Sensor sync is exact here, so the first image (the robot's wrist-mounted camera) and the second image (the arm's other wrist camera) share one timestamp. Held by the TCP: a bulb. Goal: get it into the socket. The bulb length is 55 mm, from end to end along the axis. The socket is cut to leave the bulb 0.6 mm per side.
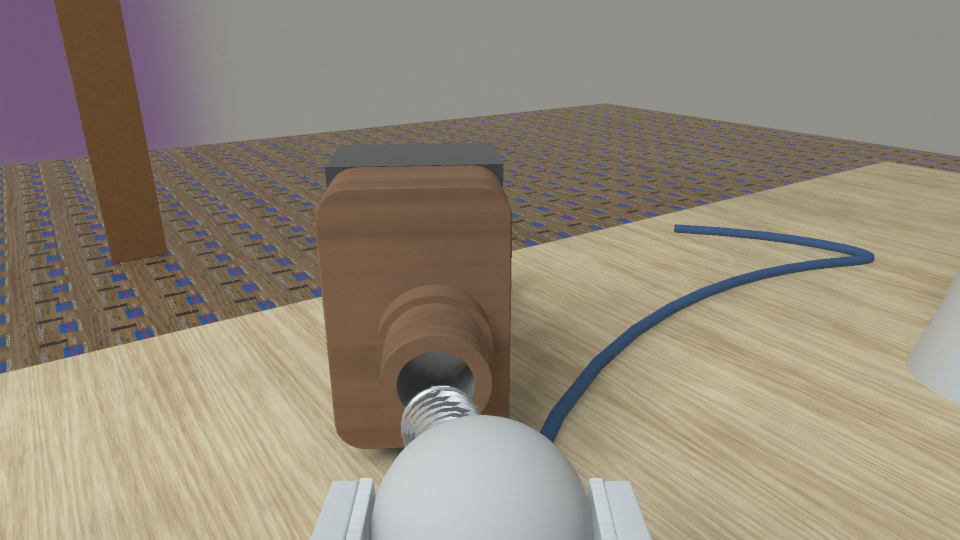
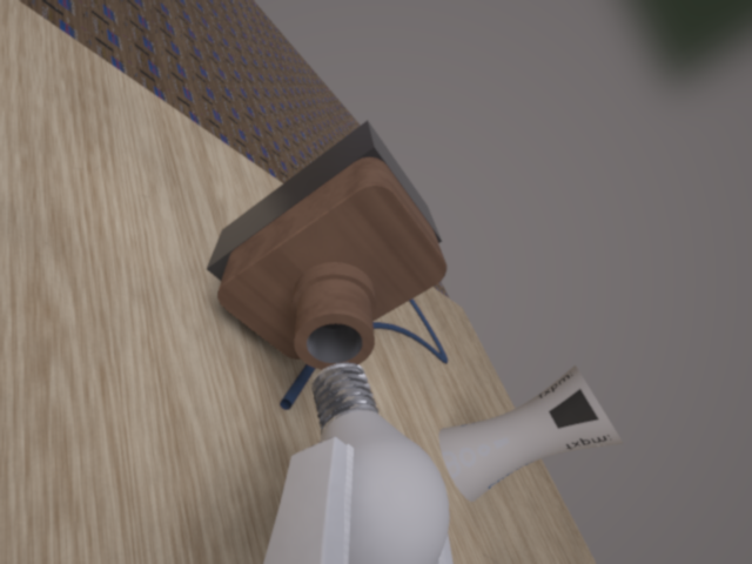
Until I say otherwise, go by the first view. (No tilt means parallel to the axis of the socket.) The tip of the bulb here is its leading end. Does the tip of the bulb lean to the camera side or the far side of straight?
It leans to the far side, by 8°.
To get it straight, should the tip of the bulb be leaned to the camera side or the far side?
Lean it 8° to the camera side.
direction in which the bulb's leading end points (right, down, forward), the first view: [-0.24, -0.24, 0.94]
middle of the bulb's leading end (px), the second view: [338, 379]
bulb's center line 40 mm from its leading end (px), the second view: [377, 517]
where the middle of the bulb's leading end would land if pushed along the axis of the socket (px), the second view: [337, 344]
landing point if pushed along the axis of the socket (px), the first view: [438, 383]
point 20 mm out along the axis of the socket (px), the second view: [335, 393]
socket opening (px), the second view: [334, 344]
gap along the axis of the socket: 15.0 mm
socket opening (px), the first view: [435, 386]
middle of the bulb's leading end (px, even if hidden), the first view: [439, 420]
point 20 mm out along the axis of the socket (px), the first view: [436, 437]
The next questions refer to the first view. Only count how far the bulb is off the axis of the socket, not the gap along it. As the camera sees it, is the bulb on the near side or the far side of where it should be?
the near side
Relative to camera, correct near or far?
Far
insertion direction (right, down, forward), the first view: [-0.07, -0.37, 0.93]
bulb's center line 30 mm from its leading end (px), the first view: [470, 499]
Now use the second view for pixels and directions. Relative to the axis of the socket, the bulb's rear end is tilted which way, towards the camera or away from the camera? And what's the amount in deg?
away, 3°
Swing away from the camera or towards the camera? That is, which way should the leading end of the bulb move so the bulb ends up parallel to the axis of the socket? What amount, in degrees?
away, 3°
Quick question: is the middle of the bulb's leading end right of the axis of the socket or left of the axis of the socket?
right
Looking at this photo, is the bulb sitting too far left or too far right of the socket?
It's sitting too far right.
